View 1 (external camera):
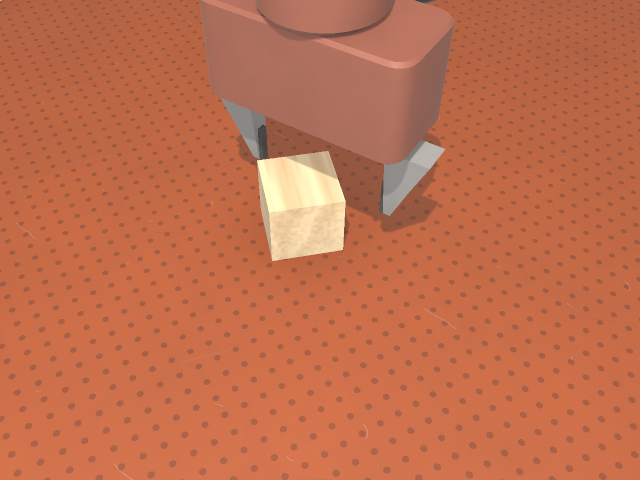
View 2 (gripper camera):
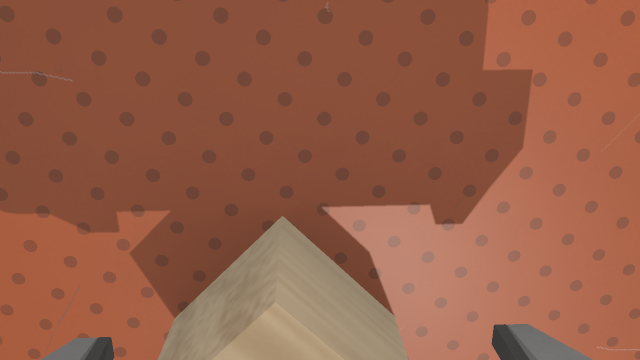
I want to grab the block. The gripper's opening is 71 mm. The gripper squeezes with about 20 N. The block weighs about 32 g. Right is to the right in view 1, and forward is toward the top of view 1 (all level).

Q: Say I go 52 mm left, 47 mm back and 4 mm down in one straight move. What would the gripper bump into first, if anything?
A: Nothing
